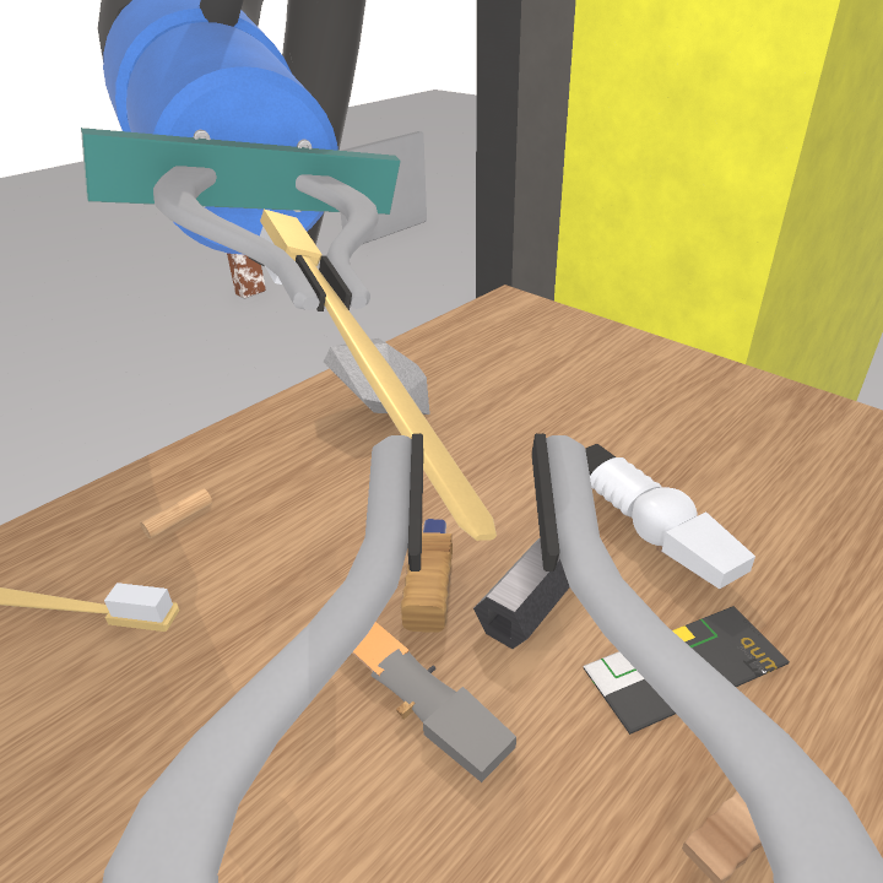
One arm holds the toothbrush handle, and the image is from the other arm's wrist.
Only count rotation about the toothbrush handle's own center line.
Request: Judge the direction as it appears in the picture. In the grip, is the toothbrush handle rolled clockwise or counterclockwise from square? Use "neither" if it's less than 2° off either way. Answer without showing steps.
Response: clockwise
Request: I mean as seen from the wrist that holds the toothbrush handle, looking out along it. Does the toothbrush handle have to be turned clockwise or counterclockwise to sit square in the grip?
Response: clockwise
